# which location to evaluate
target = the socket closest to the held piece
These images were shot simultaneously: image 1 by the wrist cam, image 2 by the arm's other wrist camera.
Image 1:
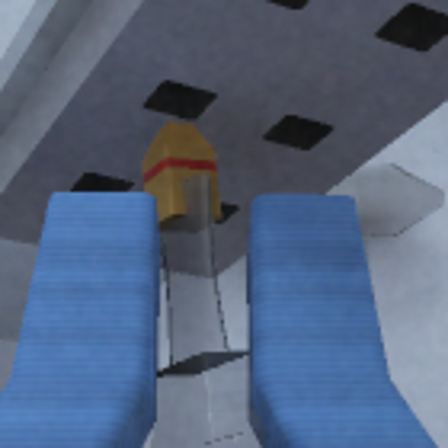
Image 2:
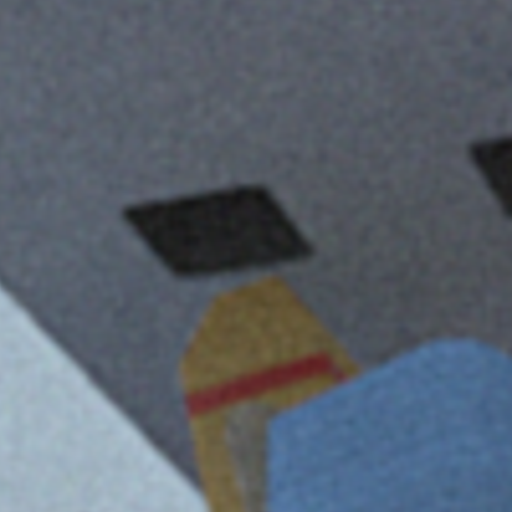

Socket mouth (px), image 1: (179, 100)
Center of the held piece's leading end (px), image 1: (175, 127)
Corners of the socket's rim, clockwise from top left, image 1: (164, 78), (220, 94), (194, 121), (140, 107)
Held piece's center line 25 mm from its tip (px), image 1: (203, 408)
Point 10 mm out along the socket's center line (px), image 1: (177, 202)
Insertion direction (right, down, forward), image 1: [-0.02, -0.91, 0.42]
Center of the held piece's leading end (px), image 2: (256, 298)
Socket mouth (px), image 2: (219, 233)
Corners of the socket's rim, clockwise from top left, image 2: (114, 207), (263, 180), (320, 257), (177, 282)
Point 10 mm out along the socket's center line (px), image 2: (213, 502)
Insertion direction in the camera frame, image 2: [-0.03, -0.91, 0.42]
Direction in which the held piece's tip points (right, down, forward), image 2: [-0.22, -0.90, 0.36]
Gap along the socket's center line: 1.5 mm
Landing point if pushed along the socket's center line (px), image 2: (257, 259)
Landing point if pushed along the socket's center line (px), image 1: (175, 112)
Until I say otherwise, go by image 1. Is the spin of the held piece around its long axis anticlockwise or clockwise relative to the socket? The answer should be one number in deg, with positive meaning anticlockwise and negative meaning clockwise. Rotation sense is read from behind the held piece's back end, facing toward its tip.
-2
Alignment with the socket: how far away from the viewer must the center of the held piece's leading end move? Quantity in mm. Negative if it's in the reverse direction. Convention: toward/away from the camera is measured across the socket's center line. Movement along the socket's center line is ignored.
-2.1
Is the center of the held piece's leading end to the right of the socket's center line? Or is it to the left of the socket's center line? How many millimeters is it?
Left, 0.3 mm
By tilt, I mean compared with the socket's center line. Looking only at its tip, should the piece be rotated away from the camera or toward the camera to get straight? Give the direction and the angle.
Away from the camera, 9°
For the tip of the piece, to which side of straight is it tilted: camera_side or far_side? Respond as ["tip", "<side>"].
["tip", "camera_side"]
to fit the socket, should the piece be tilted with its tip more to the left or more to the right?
right
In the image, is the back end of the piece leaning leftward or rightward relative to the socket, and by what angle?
Rightward, 7°
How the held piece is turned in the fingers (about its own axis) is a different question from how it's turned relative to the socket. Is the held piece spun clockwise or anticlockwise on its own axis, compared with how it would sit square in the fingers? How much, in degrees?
Clockwise, 27 degrees
